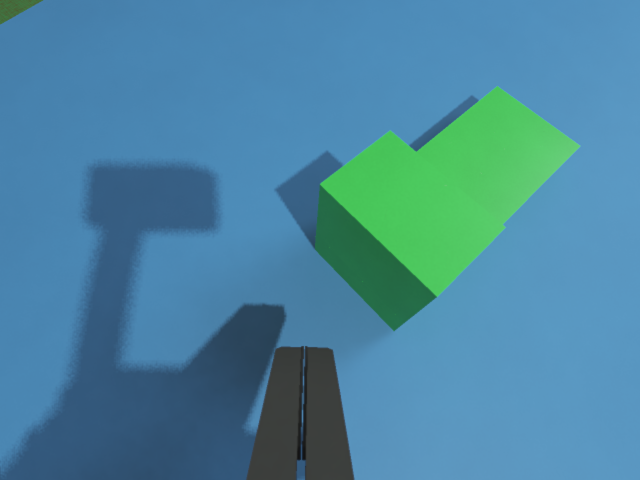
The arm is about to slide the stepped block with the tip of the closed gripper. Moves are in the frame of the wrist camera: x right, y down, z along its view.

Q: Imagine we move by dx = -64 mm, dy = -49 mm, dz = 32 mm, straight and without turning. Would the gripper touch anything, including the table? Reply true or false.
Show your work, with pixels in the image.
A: Path of the gripper's tip: (304, 352) to (131, 191)
Height above the table: 45 mm to 32 mm
Nothing is in the way.
Answer: false

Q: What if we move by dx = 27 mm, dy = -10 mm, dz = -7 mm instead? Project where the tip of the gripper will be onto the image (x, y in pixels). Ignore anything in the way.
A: (404, 321)
